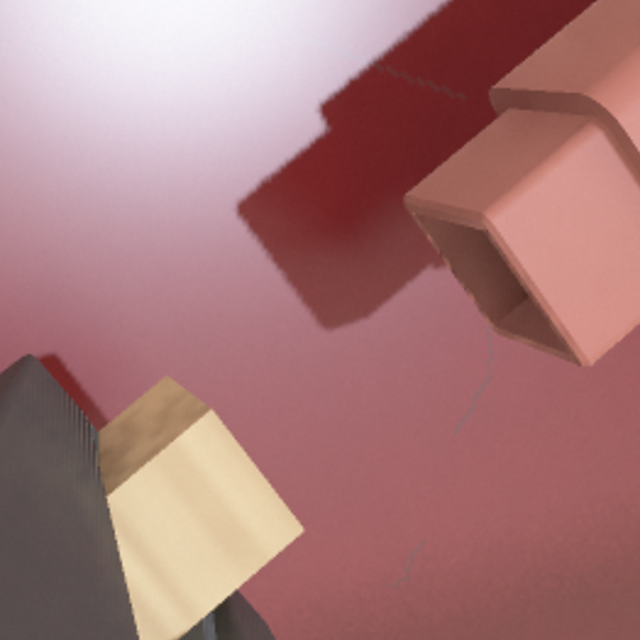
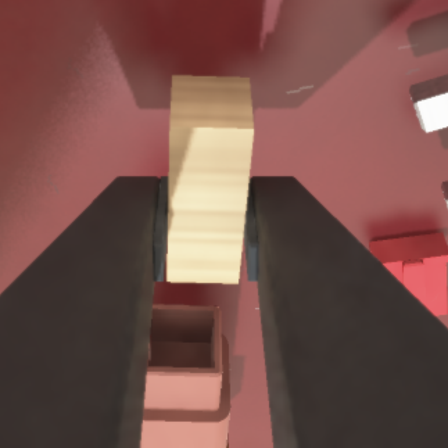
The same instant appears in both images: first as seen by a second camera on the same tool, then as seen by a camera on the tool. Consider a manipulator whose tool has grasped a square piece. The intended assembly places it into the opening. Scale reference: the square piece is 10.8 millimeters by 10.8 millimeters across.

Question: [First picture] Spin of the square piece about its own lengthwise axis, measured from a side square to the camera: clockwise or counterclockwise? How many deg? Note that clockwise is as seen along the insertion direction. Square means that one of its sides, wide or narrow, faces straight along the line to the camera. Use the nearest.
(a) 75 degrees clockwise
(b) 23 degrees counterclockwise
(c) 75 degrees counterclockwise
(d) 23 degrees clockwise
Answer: d
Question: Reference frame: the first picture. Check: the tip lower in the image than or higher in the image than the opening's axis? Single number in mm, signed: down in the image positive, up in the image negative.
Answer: -2.5
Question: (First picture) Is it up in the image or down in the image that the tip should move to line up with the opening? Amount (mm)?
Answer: 2.5 mm down
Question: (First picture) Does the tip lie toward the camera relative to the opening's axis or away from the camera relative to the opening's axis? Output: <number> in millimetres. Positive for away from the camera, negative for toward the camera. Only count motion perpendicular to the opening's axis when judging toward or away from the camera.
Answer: -1.0
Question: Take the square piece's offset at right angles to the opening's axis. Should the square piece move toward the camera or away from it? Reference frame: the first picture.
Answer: away
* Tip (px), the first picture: [233, 449]
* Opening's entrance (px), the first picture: [489, 281]
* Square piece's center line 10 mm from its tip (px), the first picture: [122, 543]
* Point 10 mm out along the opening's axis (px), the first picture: [384, 369]
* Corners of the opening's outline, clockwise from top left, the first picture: [413, 212], [483, 230], [570, 355], [494, 326]
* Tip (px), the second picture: [202, 253]
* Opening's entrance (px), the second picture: [182, 337]
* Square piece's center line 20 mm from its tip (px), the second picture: [207, 161]
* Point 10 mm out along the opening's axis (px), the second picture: [183, 301]
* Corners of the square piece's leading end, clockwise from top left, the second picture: [169, 226], [235, 228], [238, 283], [167, 281]
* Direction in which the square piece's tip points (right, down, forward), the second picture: [-0.03, 0.83, 0.56]
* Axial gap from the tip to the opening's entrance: 22.0 mm
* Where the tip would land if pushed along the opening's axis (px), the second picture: [197, 337]
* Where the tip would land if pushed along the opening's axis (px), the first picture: [467, 251]
